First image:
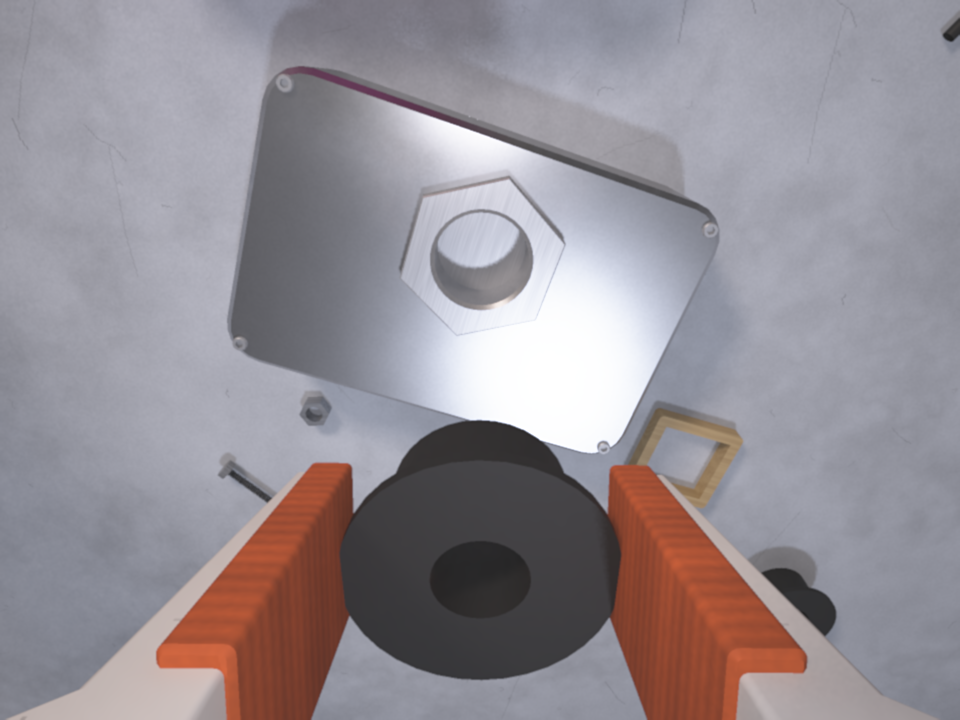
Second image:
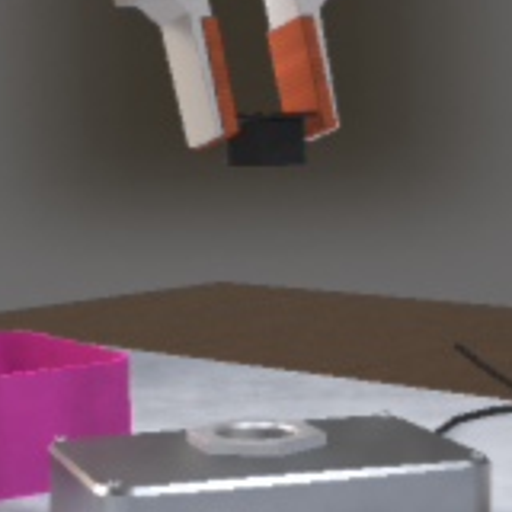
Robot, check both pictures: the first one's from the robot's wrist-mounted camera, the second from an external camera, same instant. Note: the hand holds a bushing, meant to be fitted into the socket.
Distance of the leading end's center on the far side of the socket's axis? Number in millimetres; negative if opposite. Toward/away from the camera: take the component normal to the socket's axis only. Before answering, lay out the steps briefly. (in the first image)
The first image: leading end at (480,495), socket at (481,261)
The second image: leading end at (266,164), socket at (255,430)
Let g be the gap along the axis, d the offset away from the first image's camera, and s the offset to the right in the first image
s ≈ -0.3 mm
In the first image it looks 34.3 mm out along the axis: 0.27 g + 0.96 d = 34.3
In the second image it looks 85.2 mm out along the axis: 0.98 g - 0.15 d + 0.11 s = 85.2
Solving: g = 88.6 mm, d = 10.8 mm
=> +10.8

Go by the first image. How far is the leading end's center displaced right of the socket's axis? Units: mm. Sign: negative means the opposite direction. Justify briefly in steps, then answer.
Leading end at (480,495), socket at (481,261)
Gap along the axis ≈ 88.6 mm
Pushed straight in, it lands at (480,300)
Its miss has a component of 1.0 px left
Scale that way ≈ 3.58 px/mm
Offset = 1.0 / 3.58 = 0.3 mm
=> -0.3
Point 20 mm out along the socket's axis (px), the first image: (481,283)
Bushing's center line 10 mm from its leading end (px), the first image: (480,541)
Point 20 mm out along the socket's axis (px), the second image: (253,370)
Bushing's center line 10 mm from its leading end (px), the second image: (265,134)
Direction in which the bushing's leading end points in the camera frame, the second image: [0.04, 1.00, 0.01]
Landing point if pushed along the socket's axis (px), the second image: (275,436)

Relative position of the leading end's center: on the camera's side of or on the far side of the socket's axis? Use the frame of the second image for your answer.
Camera's side

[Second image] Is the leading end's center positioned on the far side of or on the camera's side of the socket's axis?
Camera's side
